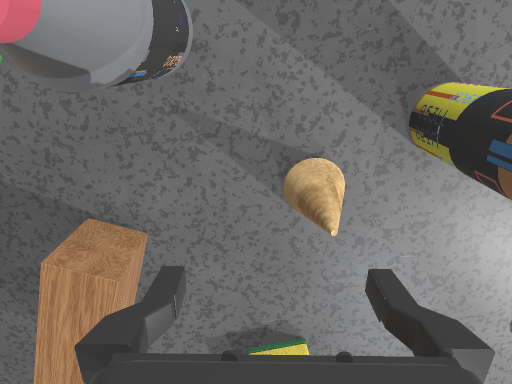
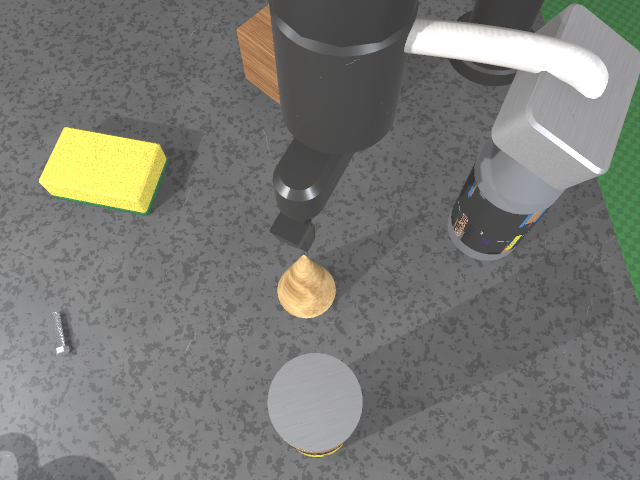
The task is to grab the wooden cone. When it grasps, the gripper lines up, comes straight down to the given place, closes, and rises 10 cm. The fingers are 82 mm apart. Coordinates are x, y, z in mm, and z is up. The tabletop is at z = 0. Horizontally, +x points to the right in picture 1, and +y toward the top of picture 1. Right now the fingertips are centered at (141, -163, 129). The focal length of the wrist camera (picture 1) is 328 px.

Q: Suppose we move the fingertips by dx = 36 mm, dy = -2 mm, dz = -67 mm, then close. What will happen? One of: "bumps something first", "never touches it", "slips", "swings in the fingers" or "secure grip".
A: secure grip

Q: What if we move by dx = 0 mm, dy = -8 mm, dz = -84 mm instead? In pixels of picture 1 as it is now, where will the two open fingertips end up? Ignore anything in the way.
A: (210, 213) and (328, 214)

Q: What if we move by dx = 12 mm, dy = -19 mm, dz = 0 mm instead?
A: (215, 310) and (387, 312)
